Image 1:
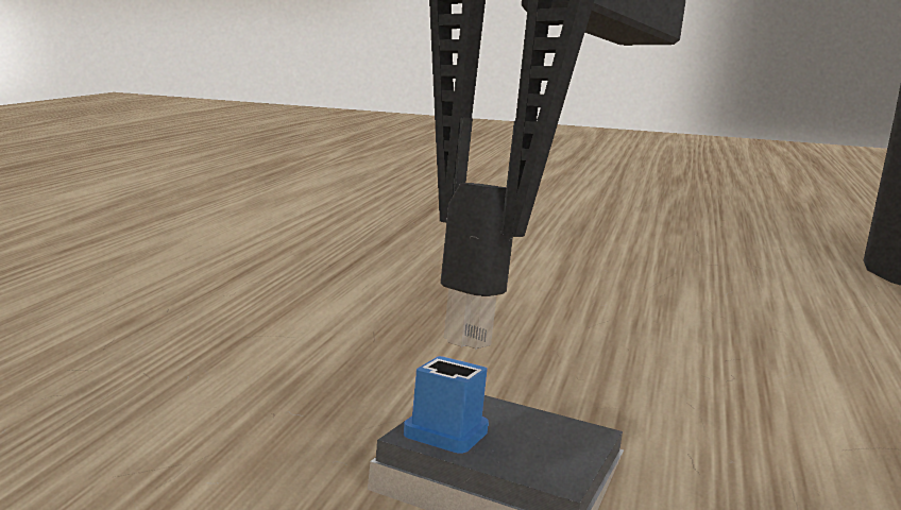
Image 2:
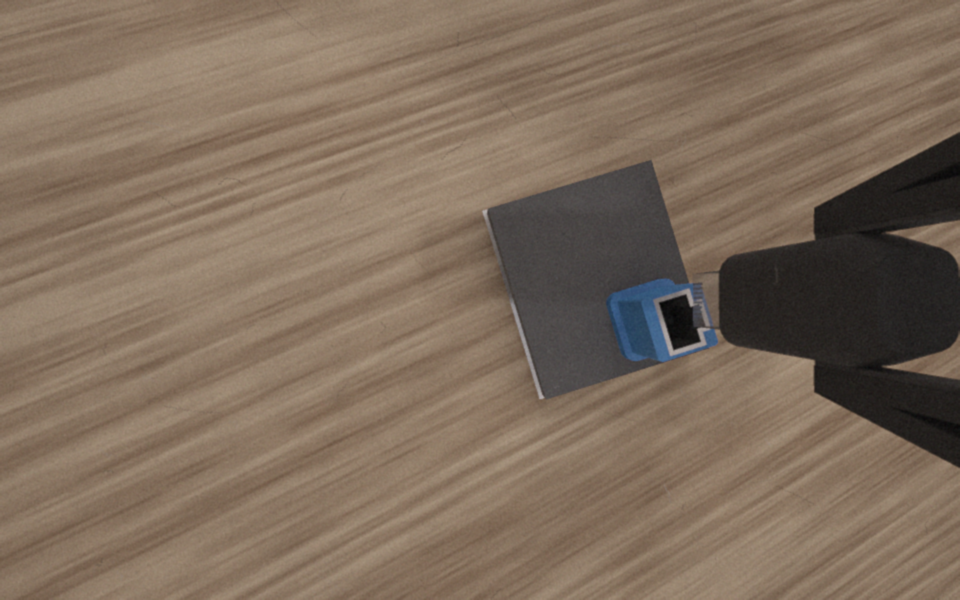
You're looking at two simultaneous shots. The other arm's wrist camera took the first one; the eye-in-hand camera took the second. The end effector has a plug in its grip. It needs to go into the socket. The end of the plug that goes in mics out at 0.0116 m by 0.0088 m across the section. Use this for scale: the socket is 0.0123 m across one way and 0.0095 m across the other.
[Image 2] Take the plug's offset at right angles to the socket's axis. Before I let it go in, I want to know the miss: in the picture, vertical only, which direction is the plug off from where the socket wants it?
Up
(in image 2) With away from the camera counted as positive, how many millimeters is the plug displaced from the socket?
1.0 mm
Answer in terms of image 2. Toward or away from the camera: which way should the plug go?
Toward the camera
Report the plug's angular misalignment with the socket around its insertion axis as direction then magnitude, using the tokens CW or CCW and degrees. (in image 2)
CW 16
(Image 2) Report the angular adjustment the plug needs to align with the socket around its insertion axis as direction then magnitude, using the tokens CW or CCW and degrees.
CCW 16
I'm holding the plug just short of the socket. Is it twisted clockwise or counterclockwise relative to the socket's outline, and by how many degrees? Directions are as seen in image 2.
Clockwise, 16 degrees.
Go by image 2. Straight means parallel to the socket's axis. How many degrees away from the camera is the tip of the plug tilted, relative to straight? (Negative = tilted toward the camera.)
2°
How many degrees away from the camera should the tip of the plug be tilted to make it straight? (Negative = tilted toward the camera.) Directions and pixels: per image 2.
-2°
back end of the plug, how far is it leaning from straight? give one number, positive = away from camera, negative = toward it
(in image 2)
-2°
